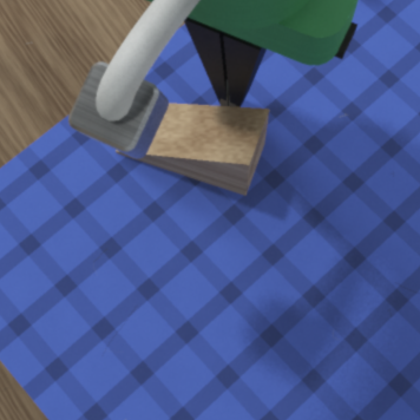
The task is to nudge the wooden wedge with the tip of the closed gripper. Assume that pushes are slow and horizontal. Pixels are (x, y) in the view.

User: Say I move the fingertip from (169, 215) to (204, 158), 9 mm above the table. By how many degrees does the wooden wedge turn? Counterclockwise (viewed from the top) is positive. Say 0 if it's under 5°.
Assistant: 0

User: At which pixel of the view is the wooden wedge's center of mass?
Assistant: (209, 143)

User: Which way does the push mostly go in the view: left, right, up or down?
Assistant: up
